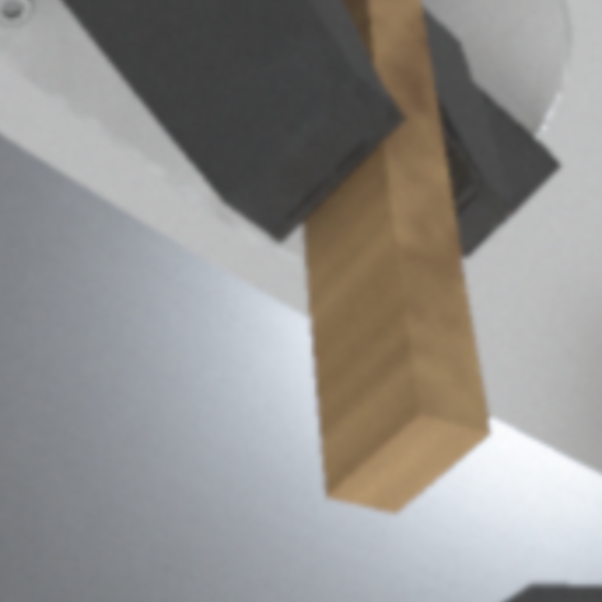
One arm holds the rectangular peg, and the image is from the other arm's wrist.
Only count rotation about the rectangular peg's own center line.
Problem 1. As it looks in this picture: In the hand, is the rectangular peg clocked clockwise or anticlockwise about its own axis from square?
Anticlockwise
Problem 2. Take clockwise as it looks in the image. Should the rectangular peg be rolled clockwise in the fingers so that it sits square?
Yes
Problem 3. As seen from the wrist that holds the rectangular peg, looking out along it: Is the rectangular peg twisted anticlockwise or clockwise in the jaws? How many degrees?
Clockwise, 17°
